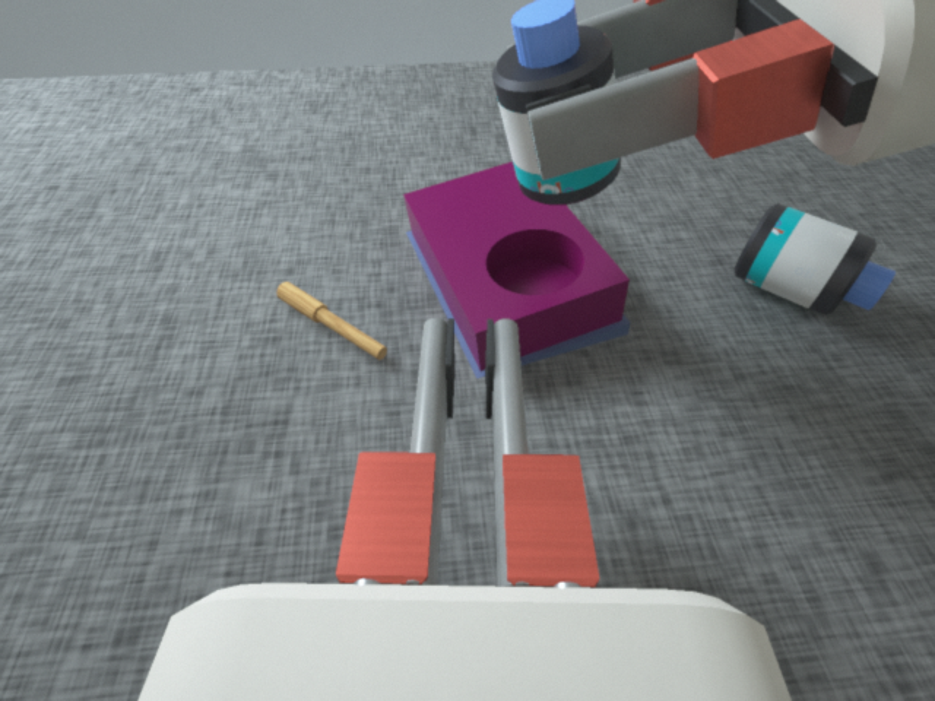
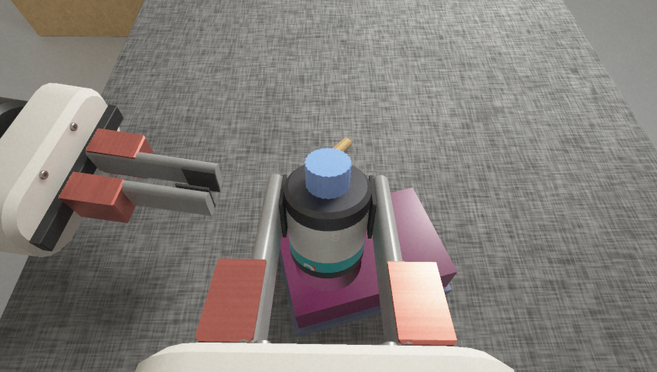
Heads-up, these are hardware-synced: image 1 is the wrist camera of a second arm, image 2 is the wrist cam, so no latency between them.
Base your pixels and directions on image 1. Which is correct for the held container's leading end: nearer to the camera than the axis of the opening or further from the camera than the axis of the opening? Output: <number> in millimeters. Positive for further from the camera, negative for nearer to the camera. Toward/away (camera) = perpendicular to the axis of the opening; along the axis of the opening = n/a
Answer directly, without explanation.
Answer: 2.4

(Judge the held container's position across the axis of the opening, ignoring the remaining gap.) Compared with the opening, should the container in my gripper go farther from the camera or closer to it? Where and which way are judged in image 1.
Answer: It should go closer to the camera.

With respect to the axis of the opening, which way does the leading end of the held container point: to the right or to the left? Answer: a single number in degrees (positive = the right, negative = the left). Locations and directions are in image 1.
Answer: 10.7

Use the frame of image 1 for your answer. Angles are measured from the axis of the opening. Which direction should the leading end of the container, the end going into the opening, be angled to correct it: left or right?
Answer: left
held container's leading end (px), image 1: (569, 176)
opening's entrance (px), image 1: (534, 260)
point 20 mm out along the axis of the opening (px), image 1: (534, 223)
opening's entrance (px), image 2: (328, 259)
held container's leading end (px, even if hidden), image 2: (326, 249)
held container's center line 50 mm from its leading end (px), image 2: (327, 177)
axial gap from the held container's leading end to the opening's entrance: 40.5 mm
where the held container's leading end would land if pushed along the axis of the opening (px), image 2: (327, 278)
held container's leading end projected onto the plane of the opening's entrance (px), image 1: (564, 256)
